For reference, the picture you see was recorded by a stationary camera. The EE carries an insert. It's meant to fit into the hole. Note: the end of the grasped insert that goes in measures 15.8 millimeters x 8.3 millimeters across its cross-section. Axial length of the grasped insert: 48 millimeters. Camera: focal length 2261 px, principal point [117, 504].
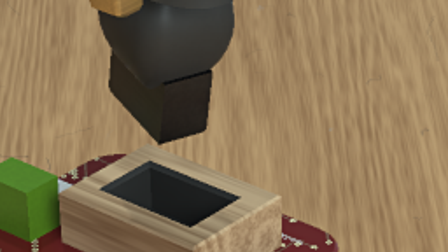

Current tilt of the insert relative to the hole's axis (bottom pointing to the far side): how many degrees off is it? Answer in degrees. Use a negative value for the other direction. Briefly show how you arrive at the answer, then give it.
Bottom at [156, 111]
10 mm back along its center line: [161, 57]
If it were straight, that would be at [154, 52]
The difference has a component of 4.3 px to the near side
At about 2.93 px/mm, that's 4.3 / 2.93 = 1.5 mm
Its tail end leans asin(1.5 / 10) = 9° that way, so its bottom points to the far side
Final answer: 9
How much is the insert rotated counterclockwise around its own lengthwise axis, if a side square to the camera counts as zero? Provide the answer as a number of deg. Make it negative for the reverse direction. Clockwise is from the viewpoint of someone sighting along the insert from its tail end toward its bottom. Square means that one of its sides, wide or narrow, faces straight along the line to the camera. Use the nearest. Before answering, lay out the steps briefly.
Across its bottom, its midline runs from [134, 118] to [178, 105]
Square to the camera, that would run from [131, 109] to [182, 114]
So it's rolled about 33° counterclockwise
Final answer: 33
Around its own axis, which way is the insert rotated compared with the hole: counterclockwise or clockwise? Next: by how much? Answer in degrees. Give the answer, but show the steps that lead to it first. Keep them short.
Across its bottom, its midline runs from [134, 118] to [178, 105]
Matched to the hole, that would run from [139, 122] to [173, 101]
So it's rolled about 18° clockwise
Final answer: 18 degrees clockwise
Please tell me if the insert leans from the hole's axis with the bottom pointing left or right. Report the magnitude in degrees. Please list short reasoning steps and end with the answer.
Bottom at [156, 111]
10 mm back along its center line: [161, 57]
If it were straight, that would be at [154, 52]
The difference has a component of 7.4 px right
At about 6.63 px/mm, that's 7.4 / 6.63 = 1.1 mm
Its tail end leans asin(1.1 / 10) = 6° that way, so its bottom points left
Final answer: 6 degrees left
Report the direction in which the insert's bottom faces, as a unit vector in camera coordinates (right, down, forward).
[-0.06, 0.70, 0.71]
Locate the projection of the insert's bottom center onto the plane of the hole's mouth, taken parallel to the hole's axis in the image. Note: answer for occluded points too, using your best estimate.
[159, 189]
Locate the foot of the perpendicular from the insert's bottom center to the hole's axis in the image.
[166, 115]
